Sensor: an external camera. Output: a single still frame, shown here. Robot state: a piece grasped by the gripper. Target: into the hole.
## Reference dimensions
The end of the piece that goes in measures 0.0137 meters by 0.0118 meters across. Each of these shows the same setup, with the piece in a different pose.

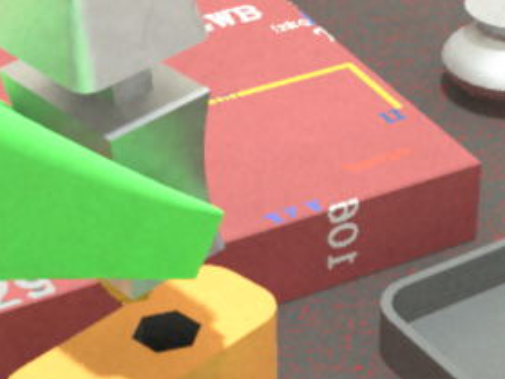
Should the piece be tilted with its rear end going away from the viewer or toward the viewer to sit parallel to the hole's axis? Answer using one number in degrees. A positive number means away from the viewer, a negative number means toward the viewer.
+2
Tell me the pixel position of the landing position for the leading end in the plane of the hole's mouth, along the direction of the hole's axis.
[136, 328]

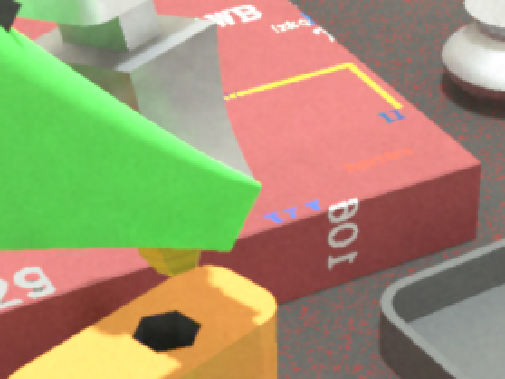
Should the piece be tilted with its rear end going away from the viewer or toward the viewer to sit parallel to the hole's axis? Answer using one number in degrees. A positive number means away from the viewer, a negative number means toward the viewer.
-8
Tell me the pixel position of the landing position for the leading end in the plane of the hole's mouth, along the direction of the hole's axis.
[182, 321]

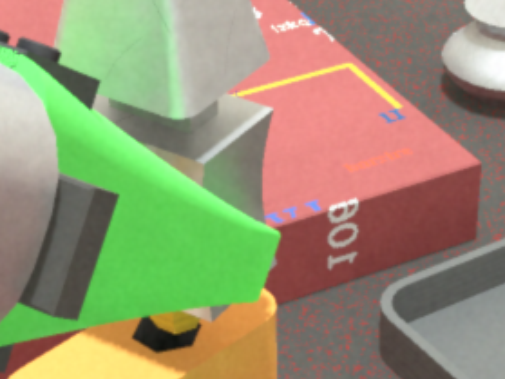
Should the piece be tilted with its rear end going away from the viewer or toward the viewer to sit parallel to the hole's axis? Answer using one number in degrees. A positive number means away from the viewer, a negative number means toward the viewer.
0
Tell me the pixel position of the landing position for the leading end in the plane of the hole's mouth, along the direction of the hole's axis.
[178, 331]

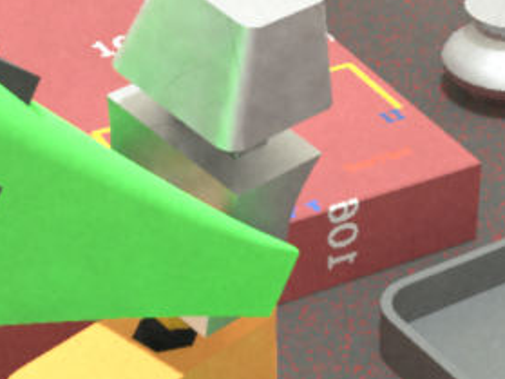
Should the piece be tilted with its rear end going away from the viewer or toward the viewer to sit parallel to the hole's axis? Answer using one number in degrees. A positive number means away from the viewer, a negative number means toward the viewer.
+7
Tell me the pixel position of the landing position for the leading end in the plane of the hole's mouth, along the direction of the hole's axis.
[175, 328]

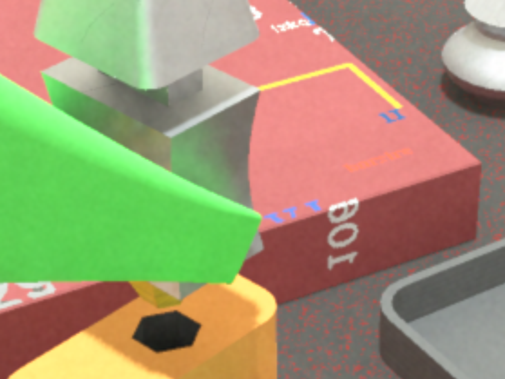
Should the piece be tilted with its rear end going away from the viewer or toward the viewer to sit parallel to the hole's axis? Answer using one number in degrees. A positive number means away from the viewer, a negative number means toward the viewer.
0
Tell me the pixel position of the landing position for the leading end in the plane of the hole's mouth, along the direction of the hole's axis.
[167, 331]

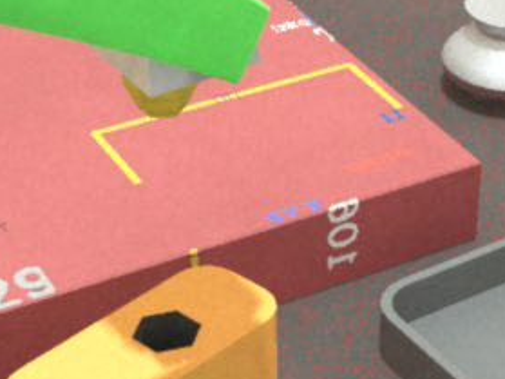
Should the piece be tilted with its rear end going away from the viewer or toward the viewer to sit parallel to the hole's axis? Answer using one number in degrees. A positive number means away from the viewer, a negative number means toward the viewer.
0
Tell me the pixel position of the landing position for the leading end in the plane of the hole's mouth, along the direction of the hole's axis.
[176, 324]

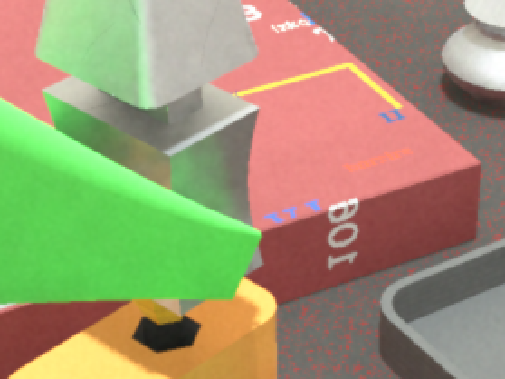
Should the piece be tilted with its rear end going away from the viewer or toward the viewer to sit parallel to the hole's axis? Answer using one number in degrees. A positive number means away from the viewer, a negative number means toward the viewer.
0
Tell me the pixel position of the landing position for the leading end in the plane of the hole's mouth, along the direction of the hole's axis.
[166, 331]

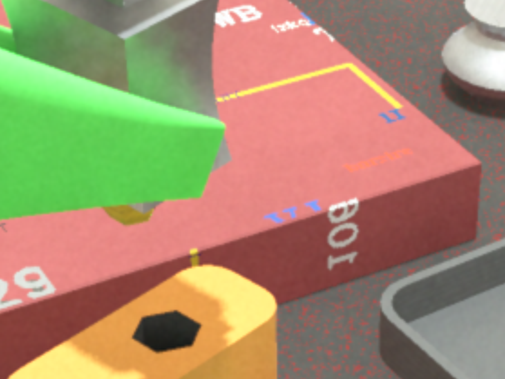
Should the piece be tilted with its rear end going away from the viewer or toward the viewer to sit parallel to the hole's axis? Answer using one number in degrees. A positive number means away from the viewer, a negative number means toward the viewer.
+2
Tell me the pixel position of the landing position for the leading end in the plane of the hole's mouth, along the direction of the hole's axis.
[142, 331]
